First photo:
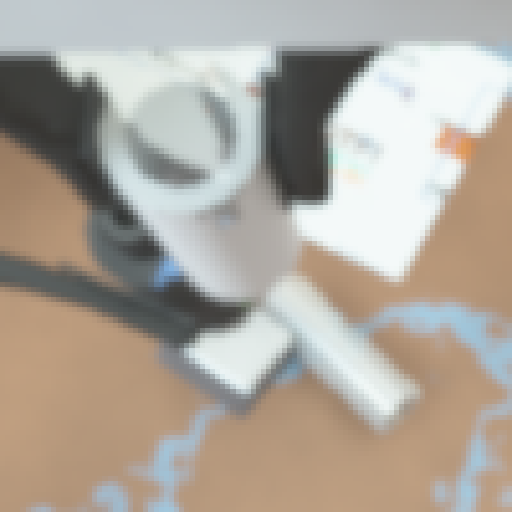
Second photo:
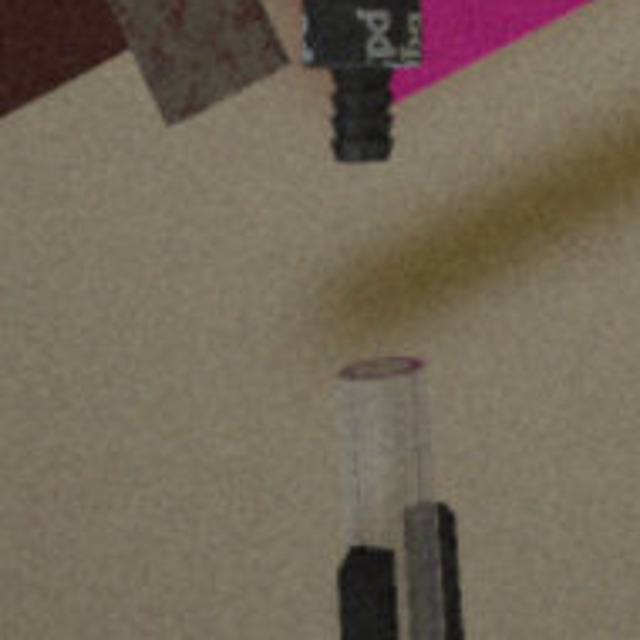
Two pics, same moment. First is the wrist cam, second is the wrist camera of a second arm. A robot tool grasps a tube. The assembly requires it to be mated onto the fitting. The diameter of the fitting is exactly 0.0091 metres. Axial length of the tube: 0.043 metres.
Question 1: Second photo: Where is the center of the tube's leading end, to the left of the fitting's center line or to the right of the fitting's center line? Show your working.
Leading end at (382, 367), fitting at (362, 160)
Gap along the axis ≈ 32.6 mm
Pushed straight on, it lands at (380, 151)
Its miss has a component of 18.2 px to the right
Scale that way ≈ 6.91 px/mm
Offset = 18.2 / 6.91 = 2.6 mm
Answer: Right
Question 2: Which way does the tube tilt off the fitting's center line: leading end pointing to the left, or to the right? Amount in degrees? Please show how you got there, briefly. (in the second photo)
Leading end at (382, 367)
20 mm back along its center line: (390, 505)
If it were straight, that would be at (382, 504)
The difference has a component of 7.3 px to the right
At about 6.73 px/mm, that's 7.3 / 6.73 = 1.1 mm
Its back end leans asin(1.1 / 20) = 3° that way, so its leading end points to the left
Answer: 3° left
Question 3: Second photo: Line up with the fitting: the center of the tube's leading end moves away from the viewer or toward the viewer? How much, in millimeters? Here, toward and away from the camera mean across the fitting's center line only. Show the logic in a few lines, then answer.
The second photo: leading end at (382, 367), fitting at (362, 160)
The first photo: leading end at (240, 240), fitting at (127, 213)
Let g be the gap along the axis, d the offset away from the second photo's camera, and s the offset to the right in the second photo
s ≈ 2.6 mm
In the second photo it looks 31.2 mm out along the axis: 1.0 g - 0.07 d = 31.2
In the first photo it looks -11.2 mm out along the axis: 0.24 g - 0.96 d + 0.16 s = -11.2
Solving: g = 32.6 mm, d = 20.3 mm
Answer: 20.3 mm toward
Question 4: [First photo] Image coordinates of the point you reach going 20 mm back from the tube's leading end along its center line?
(216, 198)
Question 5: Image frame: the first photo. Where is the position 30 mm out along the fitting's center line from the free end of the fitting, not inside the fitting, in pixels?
(78, 170)
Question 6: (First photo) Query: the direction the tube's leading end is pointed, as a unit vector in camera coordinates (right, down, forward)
[-0.05, 0.23, 0.97]
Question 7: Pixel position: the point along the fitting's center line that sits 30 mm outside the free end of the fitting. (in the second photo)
(363, 388)
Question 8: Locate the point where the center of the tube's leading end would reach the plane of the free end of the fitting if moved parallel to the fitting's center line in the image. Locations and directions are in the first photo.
(269, 276)
